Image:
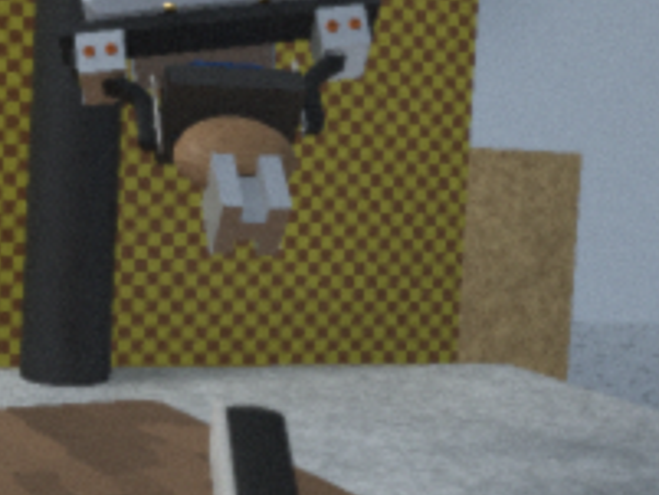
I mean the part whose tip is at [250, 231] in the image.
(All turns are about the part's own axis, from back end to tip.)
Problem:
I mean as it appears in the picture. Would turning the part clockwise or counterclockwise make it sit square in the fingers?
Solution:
counterclockwise
